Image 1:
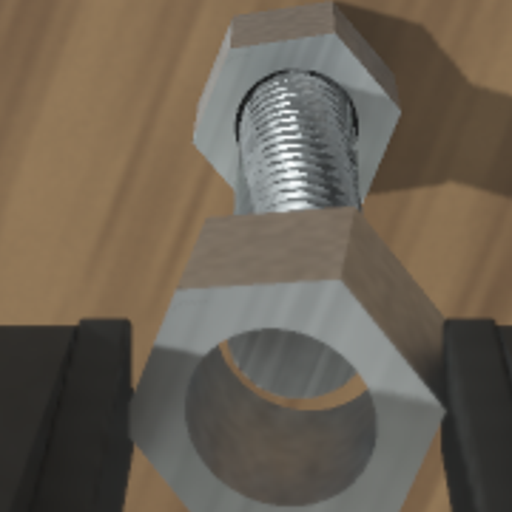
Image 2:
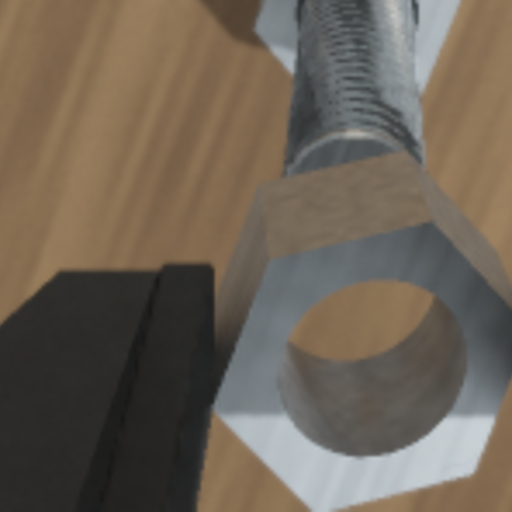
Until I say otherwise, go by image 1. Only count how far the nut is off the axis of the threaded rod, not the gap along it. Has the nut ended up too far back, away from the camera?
No

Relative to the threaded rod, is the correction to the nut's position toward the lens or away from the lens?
Away from the lens

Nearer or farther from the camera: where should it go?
farther

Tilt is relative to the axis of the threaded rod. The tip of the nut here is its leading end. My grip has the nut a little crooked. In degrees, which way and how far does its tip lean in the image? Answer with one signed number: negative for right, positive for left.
-9°
